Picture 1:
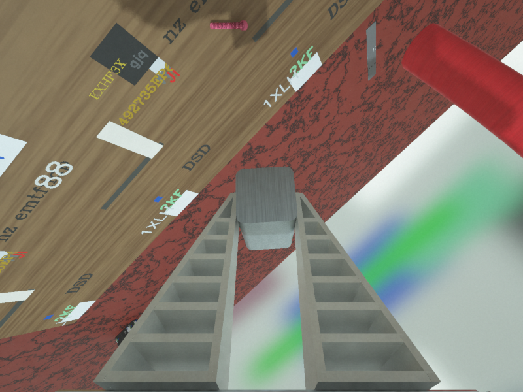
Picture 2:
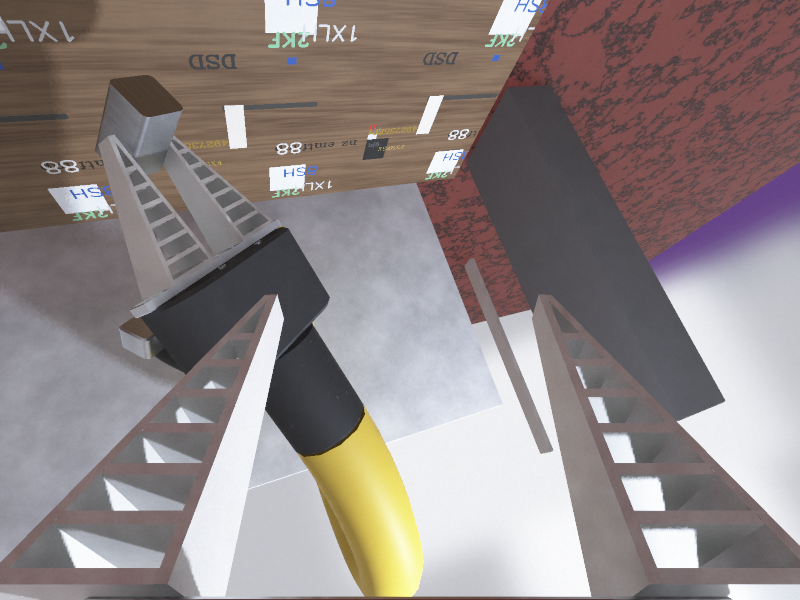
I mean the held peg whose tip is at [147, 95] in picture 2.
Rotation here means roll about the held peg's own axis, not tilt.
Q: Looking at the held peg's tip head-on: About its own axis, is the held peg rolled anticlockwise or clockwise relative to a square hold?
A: Clockwise

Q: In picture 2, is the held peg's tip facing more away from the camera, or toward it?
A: Toward

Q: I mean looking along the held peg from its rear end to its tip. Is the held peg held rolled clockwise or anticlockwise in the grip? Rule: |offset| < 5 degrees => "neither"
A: neither
